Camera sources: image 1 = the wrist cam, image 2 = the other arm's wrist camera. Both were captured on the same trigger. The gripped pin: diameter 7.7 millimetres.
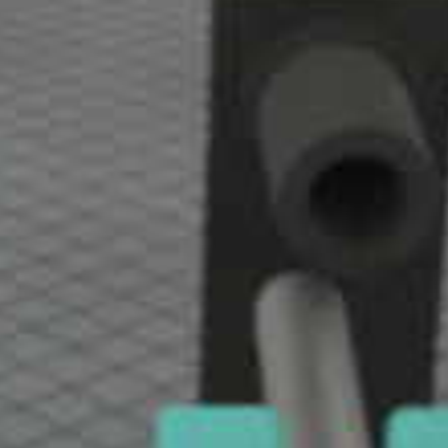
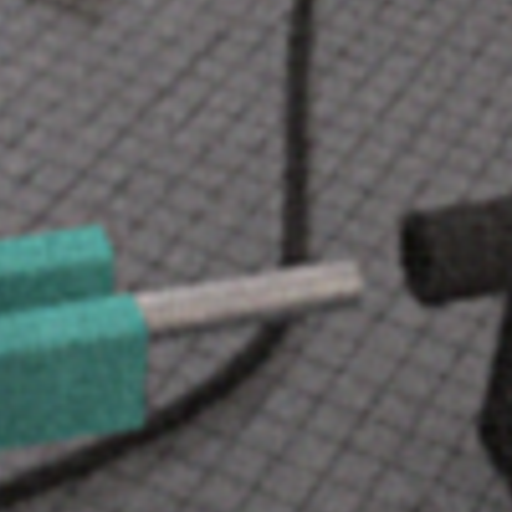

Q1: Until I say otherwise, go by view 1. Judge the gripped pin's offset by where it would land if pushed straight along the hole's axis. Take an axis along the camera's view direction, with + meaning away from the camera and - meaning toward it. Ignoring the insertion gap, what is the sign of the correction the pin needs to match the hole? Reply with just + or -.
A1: -

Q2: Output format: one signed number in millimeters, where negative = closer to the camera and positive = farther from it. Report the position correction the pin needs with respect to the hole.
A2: -5.8

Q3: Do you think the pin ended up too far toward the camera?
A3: No

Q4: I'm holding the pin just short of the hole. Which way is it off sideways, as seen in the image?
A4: Left.

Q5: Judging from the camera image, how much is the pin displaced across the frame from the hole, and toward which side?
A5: 7.3 mm toward the left

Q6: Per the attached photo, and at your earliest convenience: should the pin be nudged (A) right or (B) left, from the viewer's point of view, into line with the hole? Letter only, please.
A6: A
